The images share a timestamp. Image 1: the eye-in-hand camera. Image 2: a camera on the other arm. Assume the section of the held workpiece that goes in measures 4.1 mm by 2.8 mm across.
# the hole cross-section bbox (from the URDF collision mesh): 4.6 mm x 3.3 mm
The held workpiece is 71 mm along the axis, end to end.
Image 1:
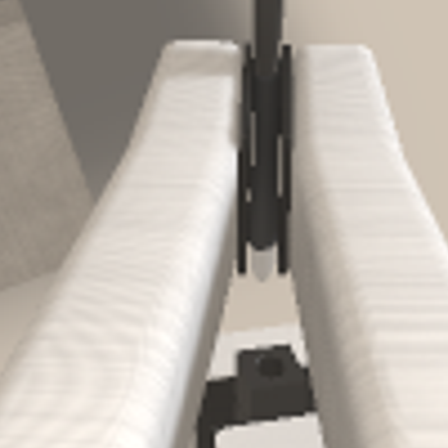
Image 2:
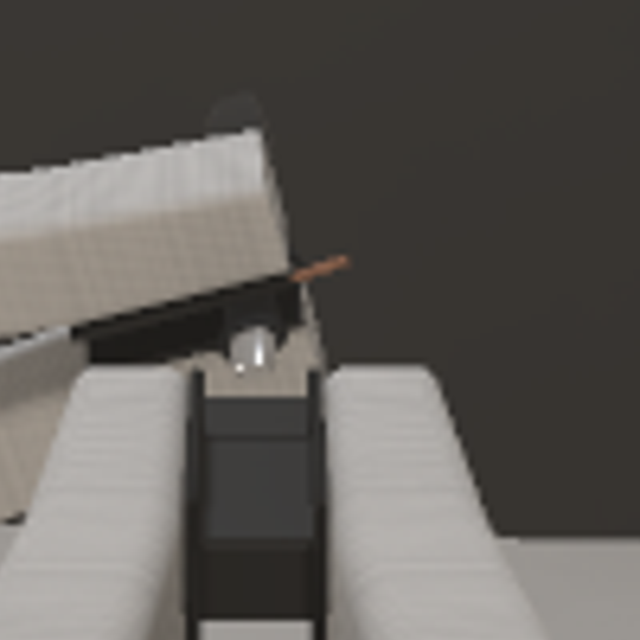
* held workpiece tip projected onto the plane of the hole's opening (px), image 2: (255, 445)
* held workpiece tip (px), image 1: (262, 275)
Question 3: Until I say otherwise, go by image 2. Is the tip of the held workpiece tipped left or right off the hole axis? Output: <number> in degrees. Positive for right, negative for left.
2
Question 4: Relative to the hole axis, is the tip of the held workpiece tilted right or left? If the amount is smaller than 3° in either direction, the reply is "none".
none
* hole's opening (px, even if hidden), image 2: (255, 434)
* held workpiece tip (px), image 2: (255, 372)
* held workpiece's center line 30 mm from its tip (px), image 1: (267, 55)
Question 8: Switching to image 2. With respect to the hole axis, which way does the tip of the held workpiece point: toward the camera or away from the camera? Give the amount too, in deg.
away, 1°
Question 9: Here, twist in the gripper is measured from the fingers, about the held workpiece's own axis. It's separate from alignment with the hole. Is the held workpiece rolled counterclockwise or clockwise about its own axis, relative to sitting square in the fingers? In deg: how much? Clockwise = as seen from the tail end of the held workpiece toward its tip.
Can't tell exactly from this view: probably between 33° clockwise and 0°. A closer look or another angle would help.
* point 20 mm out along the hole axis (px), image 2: (255, 333)
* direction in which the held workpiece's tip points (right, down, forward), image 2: [0.04, 0.27, -0.96]
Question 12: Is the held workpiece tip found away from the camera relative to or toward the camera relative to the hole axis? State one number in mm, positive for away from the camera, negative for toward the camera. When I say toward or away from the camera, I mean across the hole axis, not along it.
1.1
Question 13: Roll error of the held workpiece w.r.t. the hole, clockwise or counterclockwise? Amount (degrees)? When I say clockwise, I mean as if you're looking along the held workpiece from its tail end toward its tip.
Can't tell exactly from this view: probably between 34° clockwise and 1° clockwise. A closer look or another angle would help.
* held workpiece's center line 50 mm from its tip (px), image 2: (239, 168)
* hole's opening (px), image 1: (270, 366)
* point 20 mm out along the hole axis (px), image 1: (270, 232)
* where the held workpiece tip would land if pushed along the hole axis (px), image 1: (262, 367)
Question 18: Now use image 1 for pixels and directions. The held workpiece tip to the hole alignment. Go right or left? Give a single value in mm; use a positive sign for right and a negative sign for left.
1.0
